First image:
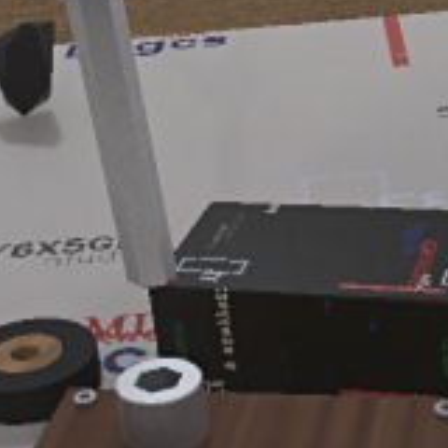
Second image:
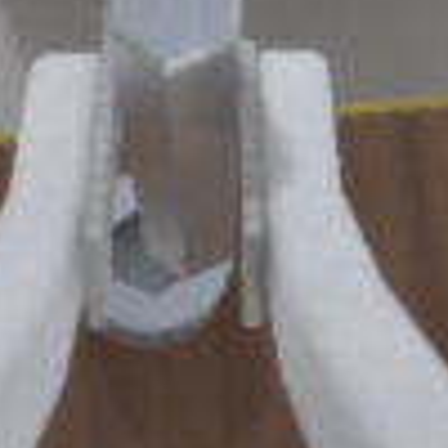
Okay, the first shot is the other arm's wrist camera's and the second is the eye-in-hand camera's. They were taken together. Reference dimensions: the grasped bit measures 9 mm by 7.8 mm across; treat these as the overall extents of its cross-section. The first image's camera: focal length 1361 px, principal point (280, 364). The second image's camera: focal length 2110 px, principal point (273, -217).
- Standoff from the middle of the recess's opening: 23.0 mm
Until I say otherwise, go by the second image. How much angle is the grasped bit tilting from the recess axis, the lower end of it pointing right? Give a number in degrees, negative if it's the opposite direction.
3
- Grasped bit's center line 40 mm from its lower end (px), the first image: (107, 61)
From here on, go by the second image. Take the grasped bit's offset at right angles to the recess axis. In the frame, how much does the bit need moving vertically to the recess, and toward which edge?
2.3 mm, toward the top edge
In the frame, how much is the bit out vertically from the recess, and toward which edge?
2.3 mm, toward the bottom edge
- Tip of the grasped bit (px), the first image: (152, 278)
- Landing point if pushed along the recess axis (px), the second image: (182, 272)
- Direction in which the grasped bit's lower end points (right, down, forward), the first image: [0.14, 0.85, 0.50]
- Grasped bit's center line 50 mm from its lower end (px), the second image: (181, 103)
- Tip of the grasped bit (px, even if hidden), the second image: (191, 231)
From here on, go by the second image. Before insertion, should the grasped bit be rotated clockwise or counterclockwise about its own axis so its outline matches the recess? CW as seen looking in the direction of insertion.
Counterclockwise
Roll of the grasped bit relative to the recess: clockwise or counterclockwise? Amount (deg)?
Clockwise, 10 degrees
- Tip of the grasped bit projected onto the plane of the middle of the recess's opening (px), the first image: (169, 387)
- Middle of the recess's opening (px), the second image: (151, 249)
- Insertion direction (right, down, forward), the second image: [-0.08, 0.38, 0.92]
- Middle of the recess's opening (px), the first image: (158, 379)
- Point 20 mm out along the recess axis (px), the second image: (156, 212)
